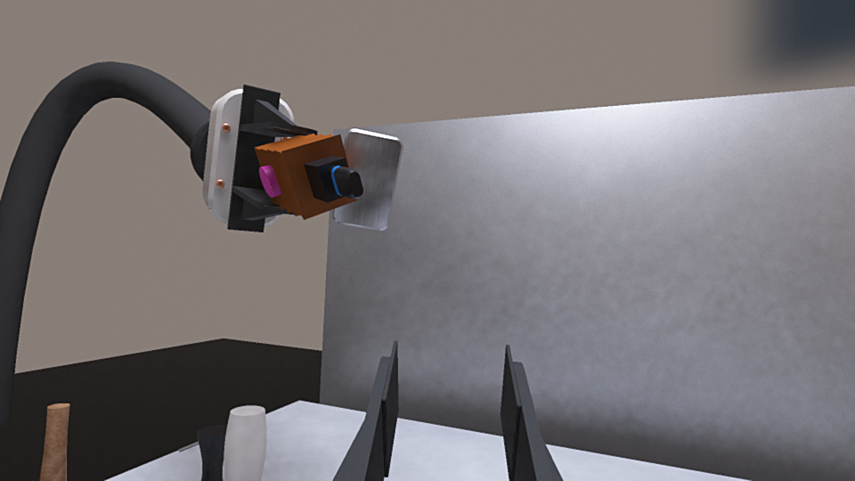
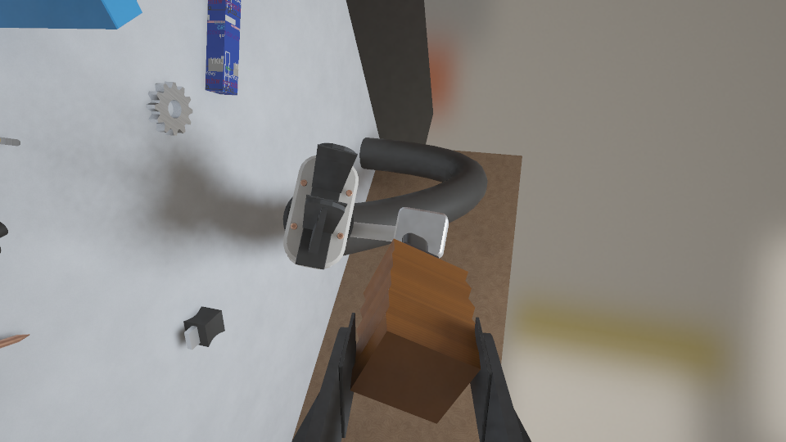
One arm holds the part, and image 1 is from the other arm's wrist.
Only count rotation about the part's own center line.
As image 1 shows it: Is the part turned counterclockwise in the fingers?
yes
